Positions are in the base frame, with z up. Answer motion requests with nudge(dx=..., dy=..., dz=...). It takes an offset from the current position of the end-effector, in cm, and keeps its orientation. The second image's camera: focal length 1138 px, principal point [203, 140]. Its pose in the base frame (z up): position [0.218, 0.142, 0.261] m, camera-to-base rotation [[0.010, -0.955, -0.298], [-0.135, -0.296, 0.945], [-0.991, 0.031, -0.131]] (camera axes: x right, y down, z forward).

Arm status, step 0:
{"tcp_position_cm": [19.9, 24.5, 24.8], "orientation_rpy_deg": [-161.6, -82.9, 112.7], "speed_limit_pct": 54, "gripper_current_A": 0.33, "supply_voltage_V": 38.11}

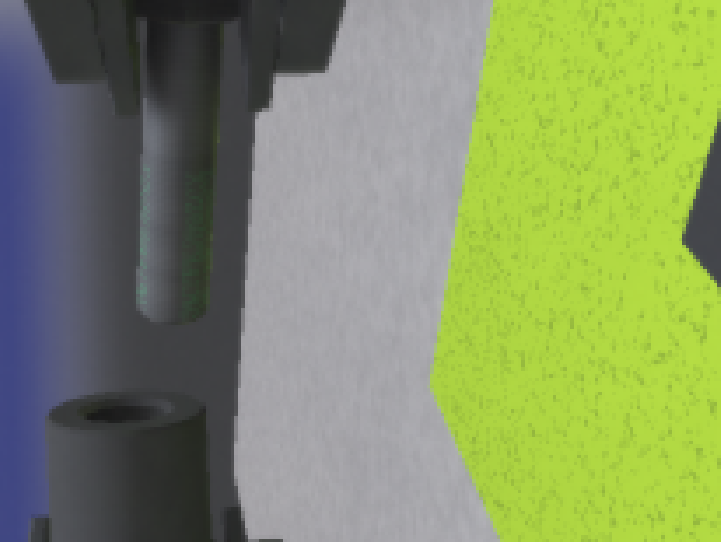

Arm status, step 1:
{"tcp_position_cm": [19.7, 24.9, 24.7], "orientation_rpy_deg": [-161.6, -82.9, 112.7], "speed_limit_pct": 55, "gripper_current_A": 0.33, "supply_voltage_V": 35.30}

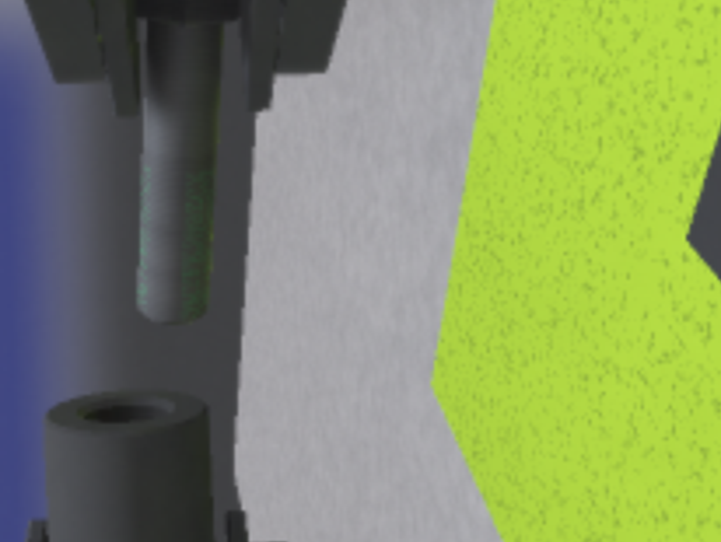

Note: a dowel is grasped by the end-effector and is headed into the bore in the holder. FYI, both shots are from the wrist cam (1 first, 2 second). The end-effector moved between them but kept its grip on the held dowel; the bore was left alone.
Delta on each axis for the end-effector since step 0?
[-0.2, 0.4, -0.1]
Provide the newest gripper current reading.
0.33 A
